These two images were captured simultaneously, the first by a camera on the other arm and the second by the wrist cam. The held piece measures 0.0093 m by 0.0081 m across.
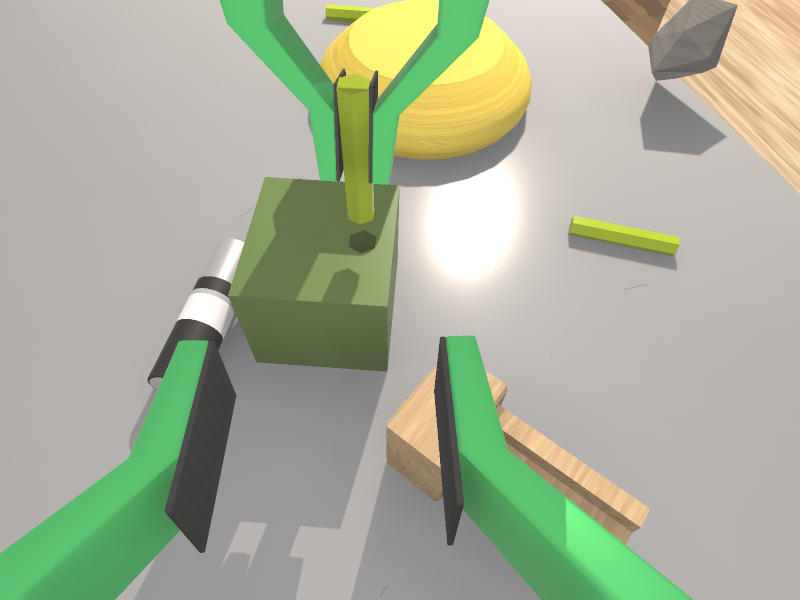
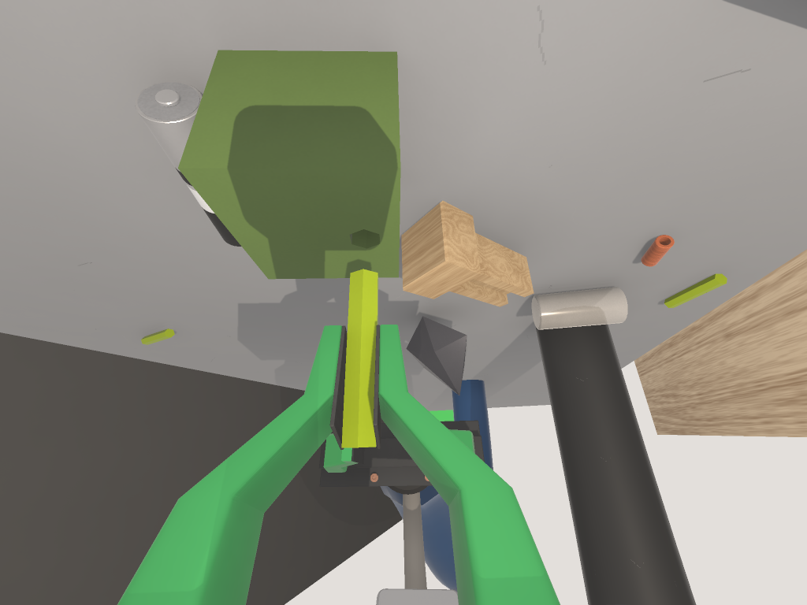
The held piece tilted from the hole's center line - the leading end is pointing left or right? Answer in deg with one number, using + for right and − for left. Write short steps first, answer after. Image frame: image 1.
Leading end at (361, 214)
30 mm back along its center line: (356, 138)
If it were straight, that would be at (356, 138)
The difference has a component of 0.2 px left
At about 3.59 px/mm, that's 0.2 / 3.59 = 0.1 mm
Its rear end leans asin(0.1 / 30) = 0° that way
So: 0

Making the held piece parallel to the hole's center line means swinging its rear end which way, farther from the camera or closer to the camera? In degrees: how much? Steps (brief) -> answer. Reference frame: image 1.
If it were straight, the held piece would be seen about 44° from end-on
It's seen about 44° from end-on
Its rear end leans 44 - 44 = 0°
So: 0°
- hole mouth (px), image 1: (362, 241)
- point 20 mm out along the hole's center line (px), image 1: (359, 199)
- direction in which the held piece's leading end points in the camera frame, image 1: [-0.02, 0.57, 0.82]
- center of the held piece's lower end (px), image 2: (364, 276)
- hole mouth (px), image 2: (365, 239)
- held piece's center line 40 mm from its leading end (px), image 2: (360, 417)
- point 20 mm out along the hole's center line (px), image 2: (363, 296)
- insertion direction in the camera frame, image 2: [-0.03, -0.92, 0.39]
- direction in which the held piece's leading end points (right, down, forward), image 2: [-0.02, -0.92, 0.40]
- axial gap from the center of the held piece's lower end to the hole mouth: 13.4 mm
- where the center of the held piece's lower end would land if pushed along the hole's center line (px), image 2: (365, 239)
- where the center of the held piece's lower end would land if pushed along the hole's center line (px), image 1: (362, 241)

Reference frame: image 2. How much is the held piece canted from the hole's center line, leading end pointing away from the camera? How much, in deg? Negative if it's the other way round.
0
